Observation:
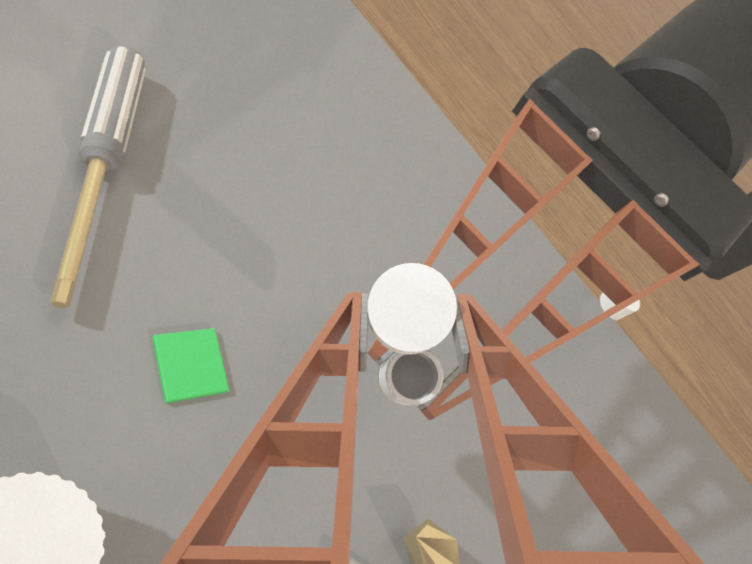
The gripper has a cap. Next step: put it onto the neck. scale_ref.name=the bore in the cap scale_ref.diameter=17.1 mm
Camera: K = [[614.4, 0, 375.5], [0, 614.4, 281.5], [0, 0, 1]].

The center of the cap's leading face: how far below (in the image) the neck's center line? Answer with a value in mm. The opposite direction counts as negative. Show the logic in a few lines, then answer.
Leading end at [408, 313], neck at [414, 375]
Gap along the axis ≈ 1.5 mm
Pushed straight on, it lands at [408, 314]
Its miss has a component of 61.1 px up in the image
Scale that way ≈ 3.75 px/mm
Offset = 61.1 / 3.75 = 16.3 mm
Answer: -16.3
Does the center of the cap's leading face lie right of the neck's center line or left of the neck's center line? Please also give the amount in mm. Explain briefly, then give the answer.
Leading end at [408, 313], neck at [414, 375]
Gap along the axis ≈ 1.5 mm
Pushed straight on, it lands at [408, 314]
Its miss has a component of 6.1 px left
Scale that way ≈ 3.74 px/mm
Offset = 6.1 / 3.74 = 1.6 mm
Answer: Left, 1.6 mm
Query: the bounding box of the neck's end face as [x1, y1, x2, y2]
[386, 347, 443, 404]
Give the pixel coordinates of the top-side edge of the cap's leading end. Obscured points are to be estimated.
[408, 274]
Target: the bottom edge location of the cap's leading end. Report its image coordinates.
[408, 354]
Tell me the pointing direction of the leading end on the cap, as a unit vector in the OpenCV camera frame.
[-0.01, 0.16, 0.99]
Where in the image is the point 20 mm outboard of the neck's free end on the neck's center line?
[420, 375]
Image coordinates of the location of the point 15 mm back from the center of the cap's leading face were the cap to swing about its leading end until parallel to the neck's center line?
[411, 307]
